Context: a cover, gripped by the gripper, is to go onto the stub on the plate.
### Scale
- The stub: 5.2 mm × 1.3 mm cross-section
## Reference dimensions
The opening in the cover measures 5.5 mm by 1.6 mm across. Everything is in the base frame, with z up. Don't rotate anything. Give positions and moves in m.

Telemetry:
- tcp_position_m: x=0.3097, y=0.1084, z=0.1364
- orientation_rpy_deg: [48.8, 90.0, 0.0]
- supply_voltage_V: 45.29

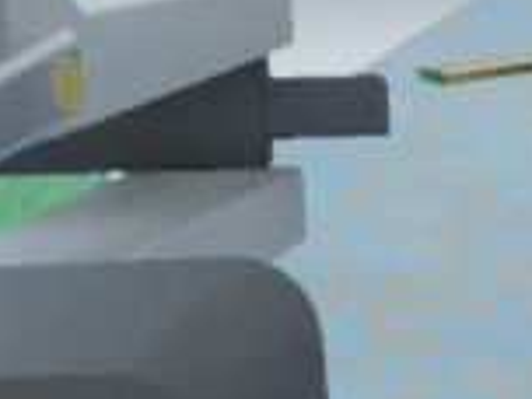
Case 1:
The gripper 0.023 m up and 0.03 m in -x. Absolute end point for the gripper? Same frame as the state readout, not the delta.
x=0.2797, y=0.1084, z=0.1594
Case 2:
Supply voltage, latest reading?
45.29 V
